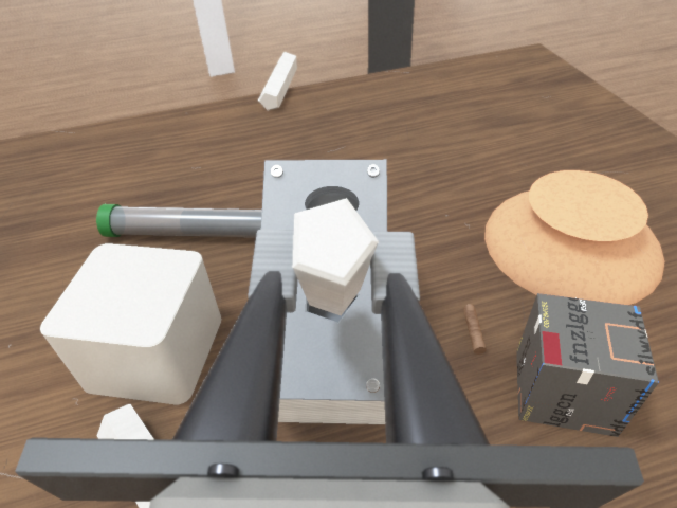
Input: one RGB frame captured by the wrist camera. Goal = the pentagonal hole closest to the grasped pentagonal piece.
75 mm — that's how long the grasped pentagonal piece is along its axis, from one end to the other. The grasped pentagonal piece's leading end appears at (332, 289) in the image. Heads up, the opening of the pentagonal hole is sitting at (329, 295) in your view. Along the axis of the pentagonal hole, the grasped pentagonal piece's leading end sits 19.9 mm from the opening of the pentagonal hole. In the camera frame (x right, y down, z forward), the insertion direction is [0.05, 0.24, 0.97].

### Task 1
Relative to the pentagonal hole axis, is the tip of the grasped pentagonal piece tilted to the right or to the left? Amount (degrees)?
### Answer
left, 4°
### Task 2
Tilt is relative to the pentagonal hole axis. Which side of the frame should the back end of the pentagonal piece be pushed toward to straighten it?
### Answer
Left
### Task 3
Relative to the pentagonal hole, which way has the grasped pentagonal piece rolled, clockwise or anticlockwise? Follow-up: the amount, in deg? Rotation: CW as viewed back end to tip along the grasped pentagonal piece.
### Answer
0°
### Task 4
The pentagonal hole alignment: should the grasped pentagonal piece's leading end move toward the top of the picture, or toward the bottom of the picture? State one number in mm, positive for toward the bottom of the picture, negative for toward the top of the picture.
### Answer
-1.4
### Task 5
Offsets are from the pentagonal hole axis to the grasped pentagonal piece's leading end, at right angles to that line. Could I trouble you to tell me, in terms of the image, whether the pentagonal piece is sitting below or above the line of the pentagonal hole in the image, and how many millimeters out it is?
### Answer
Below, 1.4 mm
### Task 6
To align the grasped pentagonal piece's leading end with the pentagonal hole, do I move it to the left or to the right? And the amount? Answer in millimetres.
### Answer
left, 2.4 mm
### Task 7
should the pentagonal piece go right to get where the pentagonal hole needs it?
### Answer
no
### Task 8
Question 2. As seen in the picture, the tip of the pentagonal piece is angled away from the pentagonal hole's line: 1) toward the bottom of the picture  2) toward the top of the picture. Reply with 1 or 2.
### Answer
2
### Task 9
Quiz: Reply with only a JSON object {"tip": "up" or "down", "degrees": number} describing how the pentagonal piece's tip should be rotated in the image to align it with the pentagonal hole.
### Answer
{"tip": "down", "degrees": 2}
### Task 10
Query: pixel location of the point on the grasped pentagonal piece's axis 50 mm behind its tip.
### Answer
(332, 262)
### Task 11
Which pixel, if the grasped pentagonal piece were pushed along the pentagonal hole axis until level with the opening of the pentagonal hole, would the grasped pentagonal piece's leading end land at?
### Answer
(336, 298)
